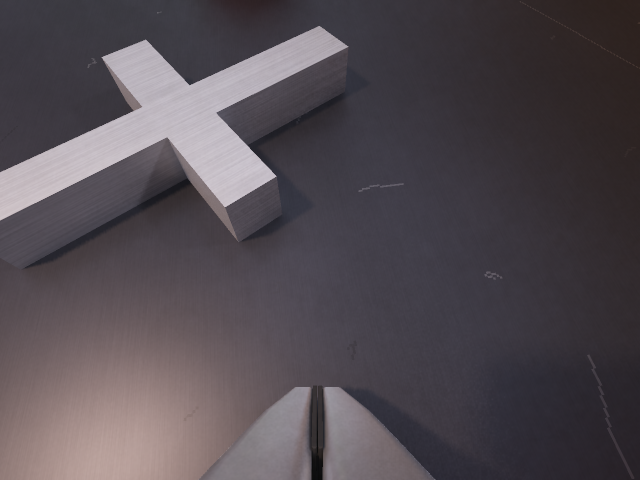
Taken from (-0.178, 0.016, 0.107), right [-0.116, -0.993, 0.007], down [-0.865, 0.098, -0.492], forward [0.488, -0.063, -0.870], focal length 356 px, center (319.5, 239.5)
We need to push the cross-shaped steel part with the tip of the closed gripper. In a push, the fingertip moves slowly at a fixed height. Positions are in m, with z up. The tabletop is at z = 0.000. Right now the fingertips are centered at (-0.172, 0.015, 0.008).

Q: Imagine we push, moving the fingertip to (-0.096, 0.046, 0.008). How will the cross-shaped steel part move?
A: It slides along with almost no turn.
